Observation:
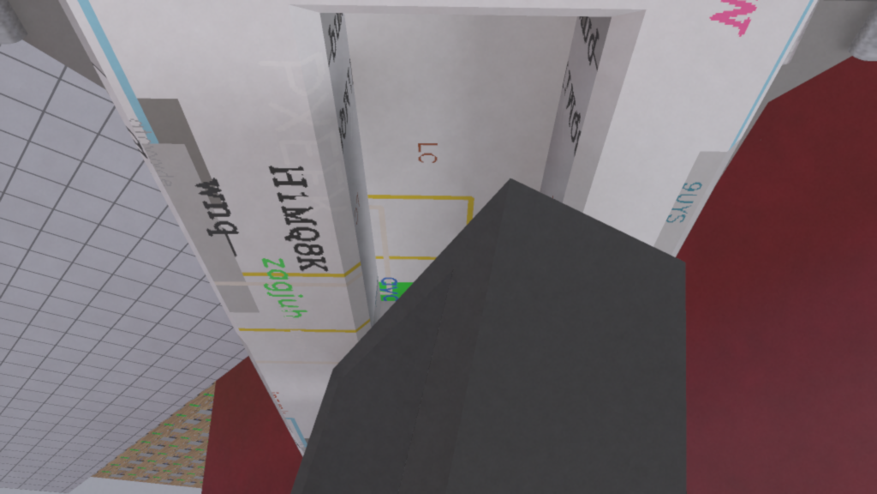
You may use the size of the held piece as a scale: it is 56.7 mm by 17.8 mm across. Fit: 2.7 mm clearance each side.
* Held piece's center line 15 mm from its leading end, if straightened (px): [461, 451]
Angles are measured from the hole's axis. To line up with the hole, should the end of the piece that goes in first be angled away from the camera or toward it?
away
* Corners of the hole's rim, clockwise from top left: [316, 26], [615, 30], [521, 372], [375, 370]
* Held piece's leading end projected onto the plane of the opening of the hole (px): [459, 291]
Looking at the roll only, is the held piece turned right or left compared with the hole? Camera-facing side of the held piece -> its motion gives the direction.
Right
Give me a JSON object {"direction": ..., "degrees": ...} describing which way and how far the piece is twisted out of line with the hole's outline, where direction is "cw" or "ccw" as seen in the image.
{"direction": "cw", "degrees": 24}
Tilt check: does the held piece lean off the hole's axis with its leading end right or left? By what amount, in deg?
Right, 12°
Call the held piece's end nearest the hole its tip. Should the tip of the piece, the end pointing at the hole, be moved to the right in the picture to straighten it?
No
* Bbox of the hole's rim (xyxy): [316, 26, 615, 372]
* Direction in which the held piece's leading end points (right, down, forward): [0.22, -0.81, 0.55]
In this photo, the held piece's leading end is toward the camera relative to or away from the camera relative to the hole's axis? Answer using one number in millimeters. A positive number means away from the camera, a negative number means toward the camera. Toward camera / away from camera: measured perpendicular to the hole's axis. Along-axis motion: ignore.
7
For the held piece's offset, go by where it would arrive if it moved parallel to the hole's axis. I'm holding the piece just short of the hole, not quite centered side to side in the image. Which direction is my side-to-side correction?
Leftward.
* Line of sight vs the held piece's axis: 64°
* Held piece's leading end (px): [460, 327]
